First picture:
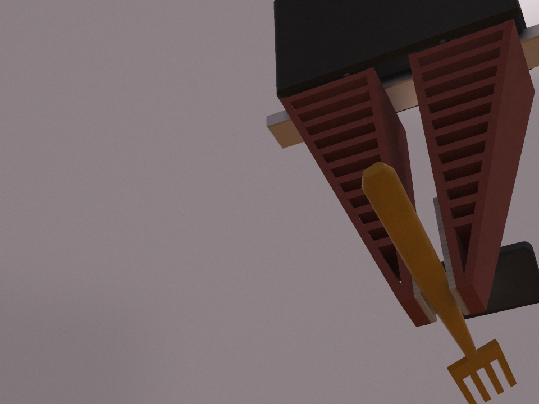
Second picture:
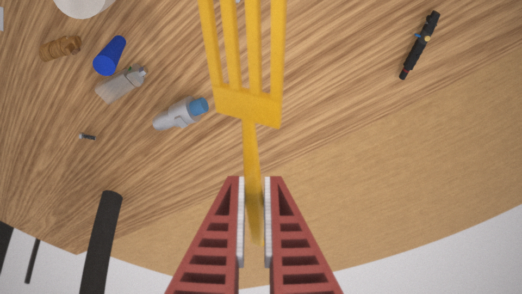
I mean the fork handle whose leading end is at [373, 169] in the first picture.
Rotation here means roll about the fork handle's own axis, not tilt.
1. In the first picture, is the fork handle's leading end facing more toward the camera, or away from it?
Toward
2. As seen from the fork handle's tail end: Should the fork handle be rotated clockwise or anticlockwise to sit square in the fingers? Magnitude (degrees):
21 deg anticlockwise
